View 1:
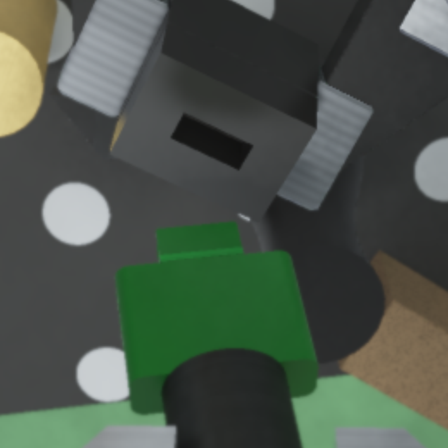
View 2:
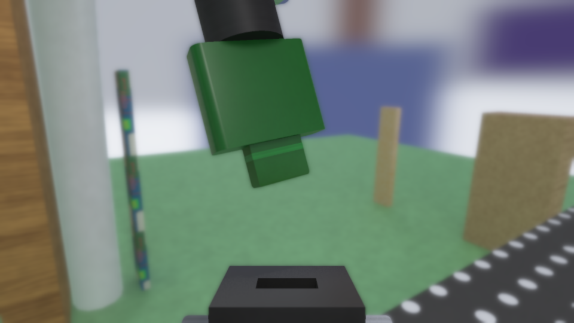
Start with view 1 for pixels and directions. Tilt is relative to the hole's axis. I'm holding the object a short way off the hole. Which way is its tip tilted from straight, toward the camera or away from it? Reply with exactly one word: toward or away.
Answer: toward

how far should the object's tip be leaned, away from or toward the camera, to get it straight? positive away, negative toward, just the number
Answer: +8°

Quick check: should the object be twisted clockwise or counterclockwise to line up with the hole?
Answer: clockwise

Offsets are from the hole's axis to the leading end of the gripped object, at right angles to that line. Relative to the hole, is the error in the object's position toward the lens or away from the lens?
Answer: Away from the lens

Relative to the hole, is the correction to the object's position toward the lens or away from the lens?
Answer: Toward the lens

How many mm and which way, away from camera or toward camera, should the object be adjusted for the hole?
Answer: 3.5 mm toward the camera.

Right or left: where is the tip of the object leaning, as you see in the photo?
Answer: left

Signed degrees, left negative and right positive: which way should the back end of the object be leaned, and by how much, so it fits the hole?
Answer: -13°

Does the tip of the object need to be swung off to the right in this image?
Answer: Yes.
